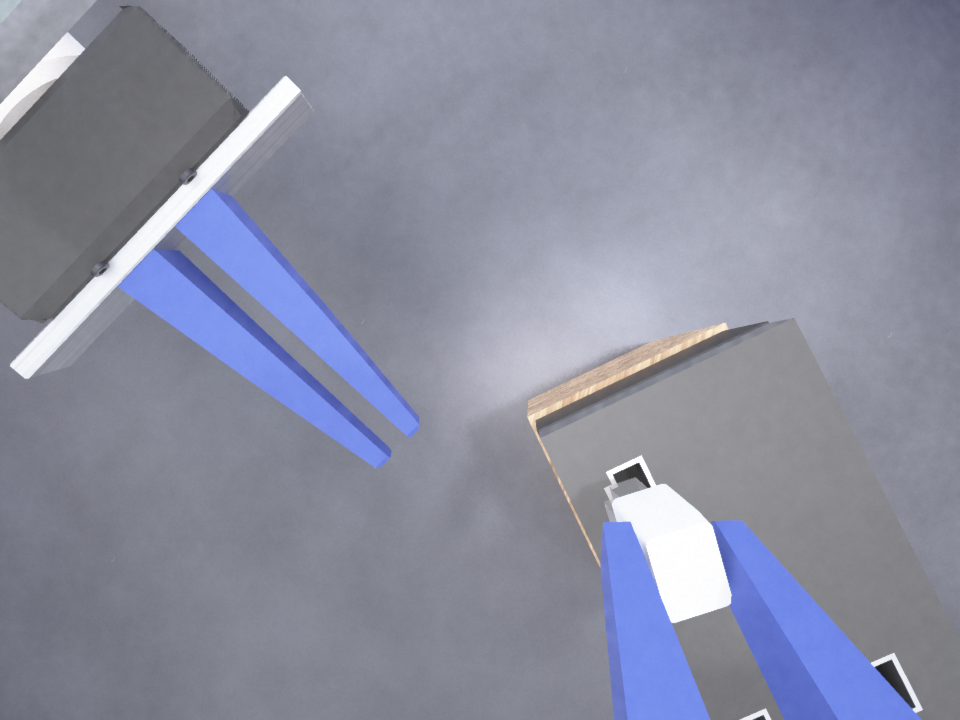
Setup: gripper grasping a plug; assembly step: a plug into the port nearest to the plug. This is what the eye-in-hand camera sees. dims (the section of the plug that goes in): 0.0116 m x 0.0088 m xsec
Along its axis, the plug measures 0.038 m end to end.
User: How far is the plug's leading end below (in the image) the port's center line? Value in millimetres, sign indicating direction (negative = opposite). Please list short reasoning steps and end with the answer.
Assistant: Tip at (628, 504), port at (636, 490)
Gap along the axis ≈ 7.6 mm
Pushed straight in, it lands at (624, 498)
Its miss has a component of 7.4 px toward the bottom of the picture
Scale that way ≈ 4.1 px/mm
Offset = 7.4 / 4.1 = 1.8 mm
So: 1.8

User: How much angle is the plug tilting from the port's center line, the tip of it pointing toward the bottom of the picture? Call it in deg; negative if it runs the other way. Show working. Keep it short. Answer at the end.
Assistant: Tip at (628, 504)
30 mm back along its center line: (673, 555)
If it were straight, that would be at (654, 538)
The difference has a component of 17.0 px toward the bottom of the picture
At about 5.42 px/mm, that's 17.0 / 5.42 = 3.1 mm
Its tail end leans asin(3.1 / 30) = 6° that way, so its tip points toward the top of the picture
So: -6

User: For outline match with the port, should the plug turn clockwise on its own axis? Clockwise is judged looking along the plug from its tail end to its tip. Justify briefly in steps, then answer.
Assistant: Across its tip, its midline runs from (610, 510) to (646, 498)
Matched to the port, that would run from (611, 512) to (645, 496)
So it's rolled about 9° clockwise
So: No

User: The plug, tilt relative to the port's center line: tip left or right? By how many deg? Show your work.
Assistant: Tip at (628, 504)
30 mm back along its center line: (673, 555)
If it were straight, that would be at (654, 538)
The difference has a component of 20.1 px right
At about 5.49 px/mm, that's 20.1 / 5.49 = 3.7 mm
Its tail end leans asin(3.7 / 30) = 7° that way, so its tip points left
So: Left, 7°
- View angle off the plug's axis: 23°
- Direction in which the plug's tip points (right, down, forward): [-0.04, -0.08, 1.00]
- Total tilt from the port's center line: 9°
